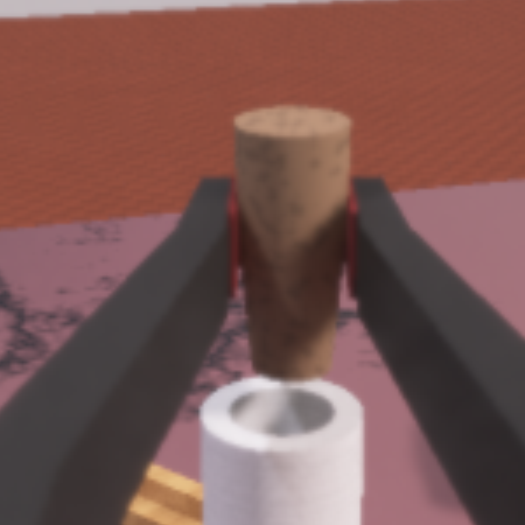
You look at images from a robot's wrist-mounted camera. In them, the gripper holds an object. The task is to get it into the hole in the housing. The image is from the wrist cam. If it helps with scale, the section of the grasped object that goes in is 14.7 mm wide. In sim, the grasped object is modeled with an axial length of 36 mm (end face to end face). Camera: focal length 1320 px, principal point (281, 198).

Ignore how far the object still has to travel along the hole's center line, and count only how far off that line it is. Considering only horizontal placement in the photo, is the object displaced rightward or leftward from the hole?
It's displaced rightward.
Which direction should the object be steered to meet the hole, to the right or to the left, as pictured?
It should be steered to the left.
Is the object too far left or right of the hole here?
right
